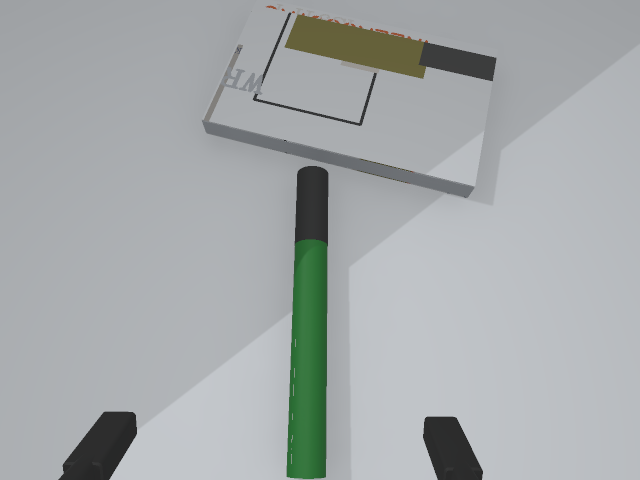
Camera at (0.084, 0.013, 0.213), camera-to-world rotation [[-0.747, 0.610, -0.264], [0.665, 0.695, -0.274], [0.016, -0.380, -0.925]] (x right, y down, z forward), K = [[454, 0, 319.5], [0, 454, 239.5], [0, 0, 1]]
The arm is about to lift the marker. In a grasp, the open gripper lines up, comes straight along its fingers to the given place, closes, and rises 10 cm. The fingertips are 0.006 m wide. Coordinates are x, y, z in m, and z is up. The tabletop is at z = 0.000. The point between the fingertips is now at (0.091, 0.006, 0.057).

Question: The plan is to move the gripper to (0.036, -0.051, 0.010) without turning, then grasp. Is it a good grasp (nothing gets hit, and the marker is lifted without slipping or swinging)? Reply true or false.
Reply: true

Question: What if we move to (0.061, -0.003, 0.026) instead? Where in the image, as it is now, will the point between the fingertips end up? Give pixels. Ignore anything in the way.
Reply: (327, 353)

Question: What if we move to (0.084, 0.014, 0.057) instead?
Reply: (314, 429)
